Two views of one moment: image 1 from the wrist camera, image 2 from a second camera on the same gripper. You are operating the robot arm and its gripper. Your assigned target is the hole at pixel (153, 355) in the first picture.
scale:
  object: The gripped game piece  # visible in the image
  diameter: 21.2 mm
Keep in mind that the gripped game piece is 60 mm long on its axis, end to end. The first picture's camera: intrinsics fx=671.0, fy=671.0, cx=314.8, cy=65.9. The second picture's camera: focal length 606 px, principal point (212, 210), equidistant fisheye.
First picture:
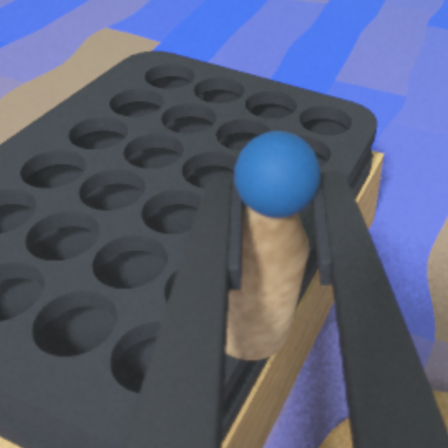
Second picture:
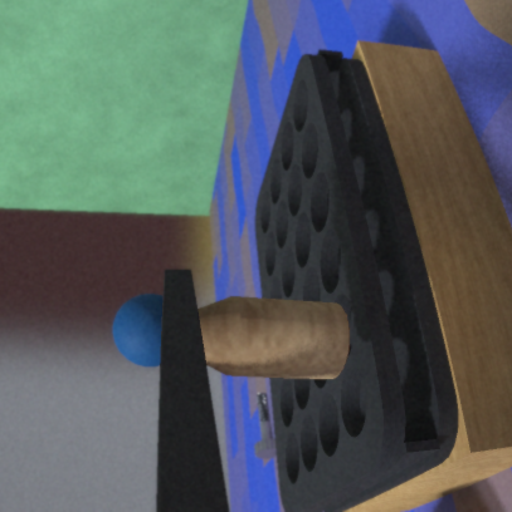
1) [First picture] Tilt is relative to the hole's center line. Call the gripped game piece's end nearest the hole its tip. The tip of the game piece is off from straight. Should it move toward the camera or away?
toward
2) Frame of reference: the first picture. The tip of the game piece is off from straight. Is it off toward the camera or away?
away
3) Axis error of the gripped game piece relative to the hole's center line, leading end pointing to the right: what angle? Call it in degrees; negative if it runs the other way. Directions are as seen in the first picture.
-5.3
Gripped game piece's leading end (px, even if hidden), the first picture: (250, 325)
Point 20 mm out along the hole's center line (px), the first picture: (150, 302)
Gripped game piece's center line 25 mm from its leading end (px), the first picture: (262, 257)
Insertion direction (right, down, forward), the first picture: [-0.07, 0.87, 0.48]
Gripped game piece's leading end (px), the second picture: (334, 341)
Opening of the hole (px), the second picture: (352, 401)
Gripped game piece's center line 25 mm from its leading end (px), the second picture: (247, 336)
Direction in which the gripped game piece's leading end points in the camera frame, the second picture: [0.97, 0.11, 0.20]
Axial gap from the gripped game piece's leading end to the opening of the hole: 11.8 mm
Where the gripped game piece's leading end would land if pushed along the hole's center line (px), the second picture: (373, 340)
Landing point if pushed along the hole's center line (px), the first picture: (248, 355)
